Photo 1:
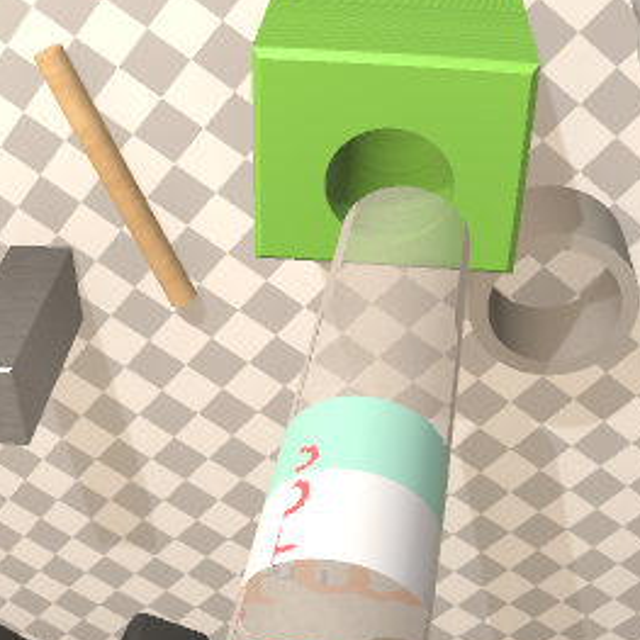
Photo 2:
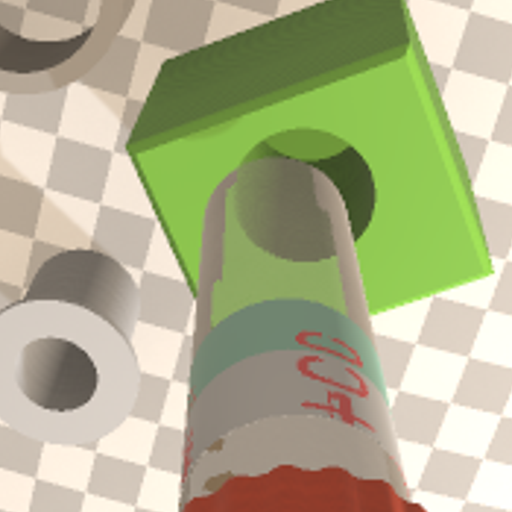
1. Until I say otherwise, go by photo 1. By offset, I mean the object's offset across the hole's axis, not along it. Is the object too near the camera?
No
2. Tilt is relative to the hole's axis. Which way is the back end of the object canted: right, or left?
It's canted left.
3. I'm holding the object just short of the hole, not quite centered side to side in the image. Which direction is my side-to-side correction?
Leftward.
